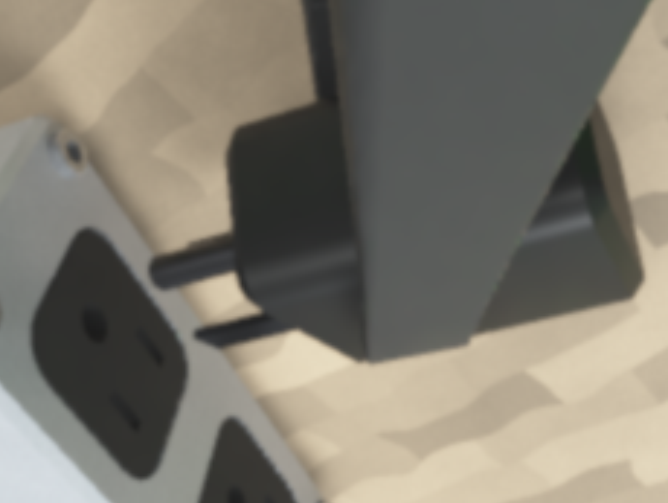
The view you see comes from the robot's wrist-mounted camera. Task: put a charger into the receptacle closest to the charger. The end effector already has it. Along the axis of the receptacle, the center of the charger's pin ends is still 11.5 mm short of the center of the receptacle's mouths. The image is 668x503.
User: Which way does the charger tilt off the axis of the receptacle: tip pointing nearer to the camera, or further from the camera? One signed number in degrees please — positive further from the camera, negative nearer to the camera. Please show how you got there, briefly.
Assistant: Tip at (181, 287)
50 mm back along its center line: (536, 191)
If it were straight, that would be at (536, 195)
The difference has a component of 1.1 px further from the camera
At about 1.35 px/mm, that's 1.1 / 1.35 = 0.8 mm
Its back end leans asin(0.8 / 50) = 1° that way, so its tip points nearer to the camera
Answer: -1
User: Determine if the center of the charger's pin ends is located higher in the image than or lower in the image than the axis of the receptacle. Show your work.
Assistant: Tip at (181, 287), receptacle at (118, 353)
Gap along the axis ≈ 11.5 mm
Pushed straight in, it lands at (109, 305)
Its miss has a component of 48.6 px toward the top of the picture
Scale that way ≈ 7.24 px/mm
Offset = 48.6 / 7.24 = 6.7 mm
Answer: higher
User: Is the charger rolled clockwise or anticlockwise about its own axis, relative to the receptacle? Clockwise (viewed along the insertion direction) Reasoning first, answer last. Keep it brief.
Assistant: Across its tip, its midline runs from (177, 239) to (184, 336)
Matched to the receptacle, that would run from (192, 254) to (168, 322)
So it's rolled about 31° anticlockwise
Answer: anticlockwise
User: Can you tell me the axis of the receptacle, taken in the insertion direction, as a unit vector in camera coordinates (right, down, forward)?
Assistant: [-0.94, 0.21, 0.28]
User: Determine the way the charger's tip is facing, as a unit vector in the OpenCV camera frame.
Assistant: [-0.94, 0.22, 0.27]
